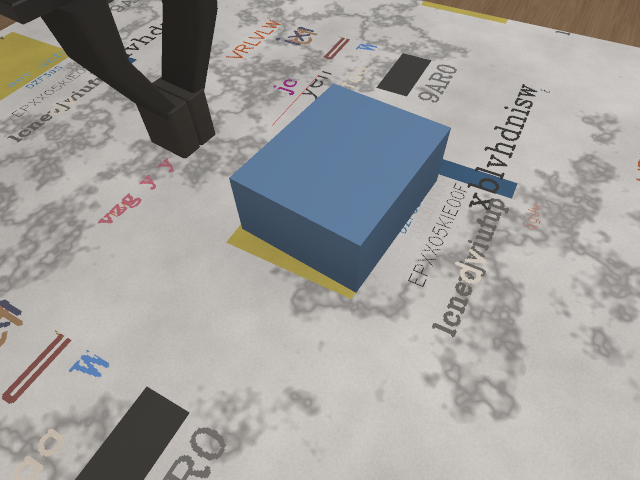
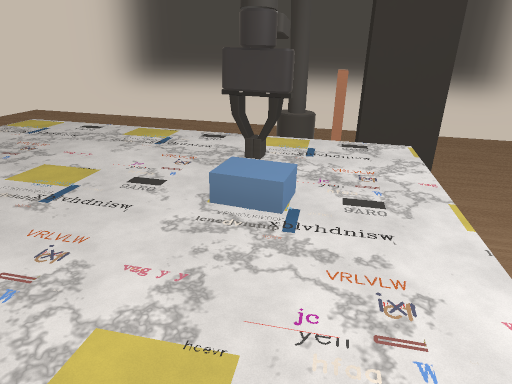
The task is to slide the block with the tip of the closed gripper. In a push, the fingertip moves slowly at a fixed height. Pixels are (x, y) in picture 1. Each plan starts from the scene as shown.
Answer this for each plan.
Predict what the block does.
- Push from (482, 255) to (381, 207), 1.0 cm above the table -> It slides along with almost no turn.
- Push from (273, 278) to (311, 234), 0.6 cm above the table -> It slides along with almost no turn.
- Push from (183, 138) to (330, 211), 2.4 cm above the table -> It slides, and turns counterclockwise by about 40° (seen from above).
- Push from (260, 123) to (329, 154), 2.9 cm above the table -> It slides along with almost no turn.
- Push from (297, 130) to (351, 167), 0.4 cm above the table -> It slides, and turns clockwise by about 20° (seen from above).
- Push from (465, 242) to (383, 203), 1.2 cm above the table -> It slides along with almost no turn.
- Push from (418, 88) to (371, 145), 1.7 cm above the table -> It slides along with almost no turn.
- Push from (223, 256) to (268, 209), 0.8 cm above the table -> It slides, and turns clockwise by about 10° (seen from above).
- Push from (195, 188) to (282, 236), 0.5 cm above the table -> It slides, and turns counterclockwise by about 30° (seen from above).
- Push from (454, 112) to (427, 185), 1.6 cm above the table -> It slides, and turns clockwise by about 25° (seen from above).
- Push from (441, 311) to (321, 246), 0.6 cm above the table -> It slides, and turns clockwise by about 30° (seen from above).
